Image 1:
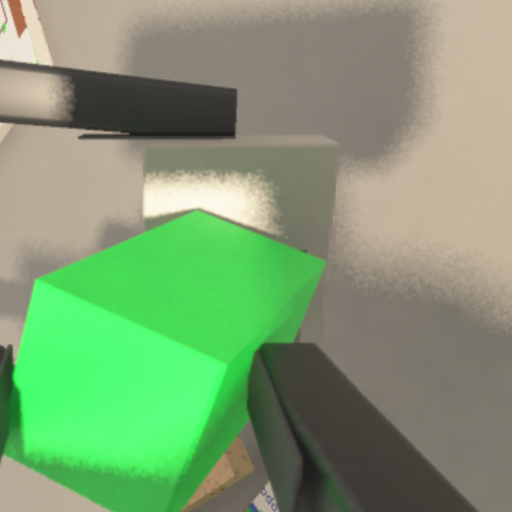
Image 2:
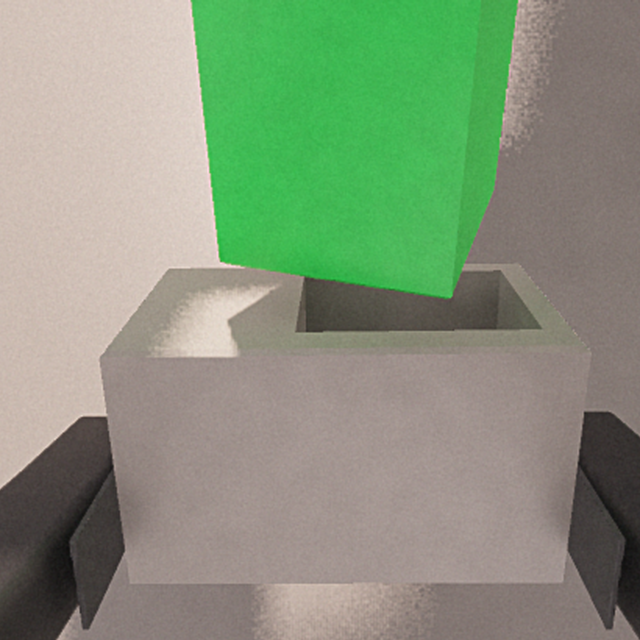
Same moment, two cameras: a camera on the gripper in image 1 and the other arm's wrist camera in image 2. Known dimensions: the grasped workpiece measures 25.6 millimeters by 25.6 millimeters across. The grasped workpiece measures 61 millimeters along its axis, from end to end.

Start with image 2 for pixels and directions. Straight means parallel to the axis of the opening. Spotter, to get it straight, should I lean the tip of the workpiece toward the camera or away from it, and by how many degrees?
Toward the camera, 17°
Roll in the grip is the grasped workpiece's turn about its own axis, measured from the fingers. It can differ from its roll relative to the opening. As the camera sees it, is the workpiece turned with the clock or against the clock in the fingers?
with
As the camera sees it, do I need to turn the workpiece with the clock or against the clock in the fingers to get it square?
against
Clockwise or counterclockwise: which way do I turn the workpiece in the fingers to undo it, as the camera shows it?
counterclockwise
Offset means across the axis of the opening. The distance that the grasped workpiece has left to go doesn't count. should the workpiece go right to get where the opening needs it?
yes
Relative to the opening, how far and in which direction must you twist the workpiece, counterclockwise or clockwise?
Twist it 17° counterclockwise.
